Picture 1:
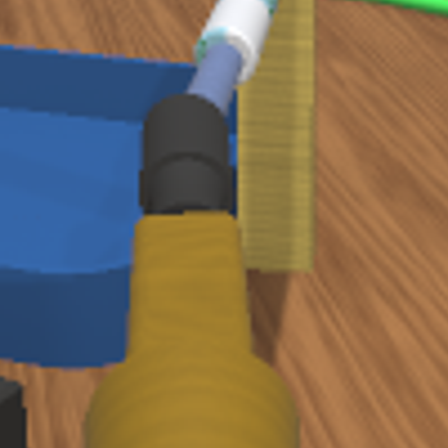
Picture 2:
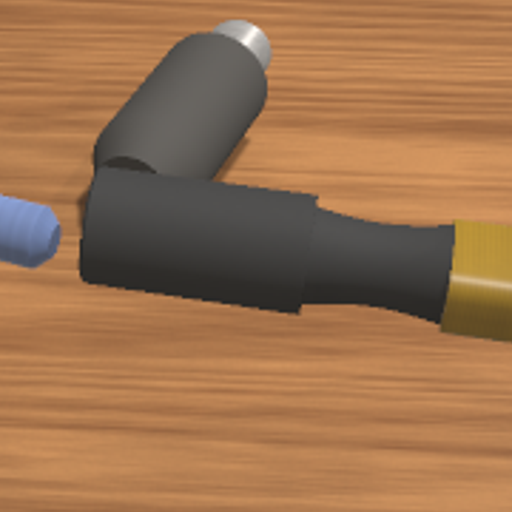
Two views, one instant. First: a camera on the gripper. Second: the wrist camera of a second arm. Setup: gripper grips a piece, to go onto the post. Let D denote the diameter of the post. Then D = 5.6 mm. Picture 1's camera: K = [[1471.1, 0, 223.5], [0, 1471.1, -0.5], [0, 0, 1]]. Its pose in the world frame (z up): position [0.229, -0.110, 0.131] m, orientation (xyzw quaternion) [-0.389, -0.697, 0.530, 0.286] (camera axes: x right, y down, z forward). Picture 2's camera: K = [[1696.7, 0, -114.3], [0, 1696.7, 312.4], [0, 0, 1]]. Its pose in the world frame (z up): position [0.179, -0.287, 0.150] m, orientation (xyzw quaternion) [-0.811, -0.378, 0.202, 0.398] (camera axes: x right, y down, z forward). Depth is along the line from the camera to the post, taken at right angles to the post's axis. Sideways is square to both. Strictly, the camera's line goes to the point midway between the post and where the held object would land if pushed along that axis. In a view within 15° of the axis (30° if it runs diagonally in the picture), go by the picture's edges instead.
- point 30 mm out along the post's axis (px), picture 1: [142, 254]
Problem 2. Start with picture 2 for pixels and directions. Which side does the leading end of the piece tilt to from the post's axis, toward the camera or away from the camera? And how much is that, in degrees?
toward, 7.7°
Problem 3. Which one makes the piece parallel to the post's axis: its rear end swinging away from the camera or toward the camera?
toward
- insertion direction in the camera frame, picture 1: [0.13, -0.27, 0.95]
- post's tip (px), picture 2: [54, 241]
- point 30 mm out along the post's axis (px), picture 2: [404, 327]
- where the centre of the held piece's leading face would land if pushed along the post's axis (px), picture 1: [189, 123]
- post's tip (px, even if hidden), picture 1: [189, 143]
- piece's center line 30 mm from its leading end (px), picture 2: [456, 276]
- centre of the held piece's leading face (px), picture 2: [90, 224]
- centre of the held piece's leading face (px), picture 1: [185, 132]
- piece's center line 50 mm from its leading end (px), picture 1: [189, 348]
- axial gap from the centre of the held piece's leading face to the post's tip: 3.1 mm
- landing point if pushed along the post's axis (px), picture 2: [56, 216]
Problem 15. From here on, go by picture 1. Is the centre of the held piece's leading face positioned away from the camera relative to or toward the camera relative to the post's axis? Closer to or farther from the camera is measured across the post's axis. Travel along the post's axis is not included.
toward
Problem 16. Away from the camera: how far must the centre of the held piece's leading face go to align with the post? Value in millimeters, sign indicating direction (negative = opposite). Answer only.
2.4
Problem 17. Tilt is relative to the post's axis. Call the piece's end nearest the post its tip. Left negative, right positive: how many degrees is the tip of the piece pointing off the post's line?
-8.7°
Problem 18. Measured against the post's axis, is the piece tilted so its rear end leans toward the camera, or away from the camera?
toward
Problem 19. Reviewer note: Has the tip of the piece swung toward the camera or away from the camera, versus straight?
The tip has swung 3.7° away from the camera.
